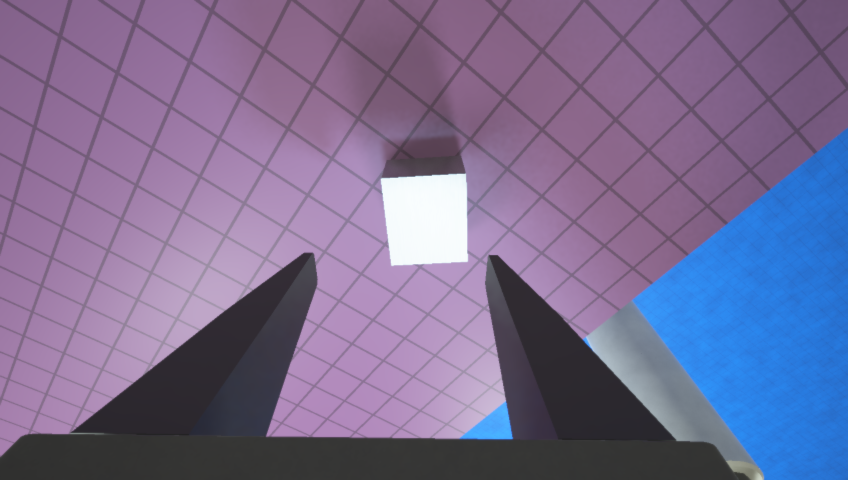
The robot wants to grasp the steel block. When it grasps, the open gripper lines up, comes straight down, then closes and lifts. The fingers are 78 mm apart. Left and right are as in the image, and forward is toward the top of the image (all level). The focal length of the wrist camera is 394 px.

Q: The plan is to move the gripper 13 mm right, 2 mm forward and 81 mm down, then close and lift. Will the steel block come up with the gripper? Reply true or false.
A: true
